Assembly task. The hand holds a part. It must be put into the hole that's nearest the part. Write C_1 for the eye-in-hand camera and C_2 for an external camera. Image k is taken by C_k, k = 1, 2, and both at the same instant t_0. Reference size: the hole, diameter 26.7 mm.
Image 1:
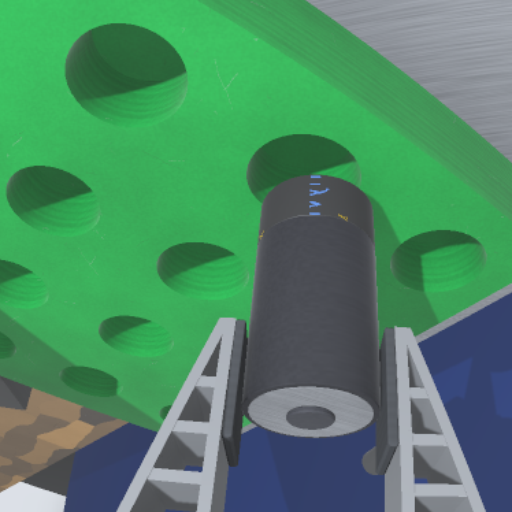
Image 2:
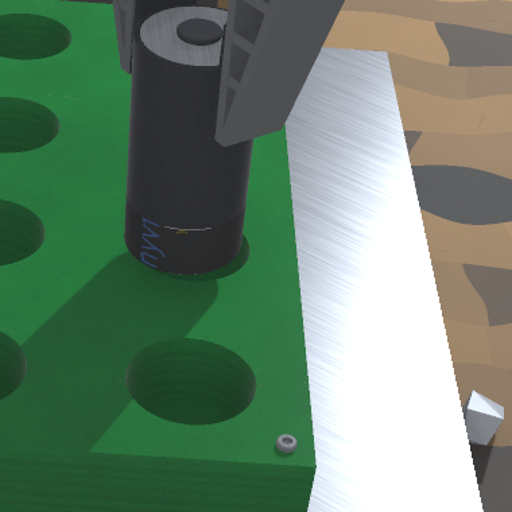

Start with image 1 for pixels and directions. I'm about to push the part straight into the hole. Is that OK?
Not yet. Move the part 3 mm to the left and 6 mm toward the viewer. Then push it straight in.
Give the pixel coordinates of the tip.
(317, 213)
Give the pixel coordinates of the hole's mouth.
(303, 178)
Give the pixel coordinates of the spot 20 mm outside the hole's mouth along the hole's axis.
(300, 243)
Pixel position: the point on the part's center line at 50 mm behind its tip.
(310, 414)
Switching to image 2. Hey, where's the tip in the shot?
(182, 239)
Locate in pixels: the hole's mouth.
(191, 245)
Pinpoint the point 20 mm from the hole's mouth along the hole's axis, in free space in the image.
(199, 170)
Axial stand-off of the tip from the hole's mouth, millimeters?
6 mm
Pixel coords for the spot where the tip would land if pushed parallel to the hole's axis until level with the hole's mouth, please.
(180, 260)
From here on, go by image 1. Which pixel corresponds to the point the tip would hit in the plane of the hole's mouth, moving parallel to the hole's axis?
(317, 196)
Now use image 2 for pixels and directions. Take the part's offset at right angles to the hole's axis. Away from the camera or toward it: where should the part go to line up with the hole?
Away from it
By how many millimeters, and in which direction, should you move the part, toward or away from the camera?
6 mm away from the camera
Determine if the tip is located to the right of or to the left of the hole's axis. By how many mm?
Left, 2 mm
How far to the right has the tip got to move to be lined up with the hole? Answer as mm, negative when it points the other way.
+2
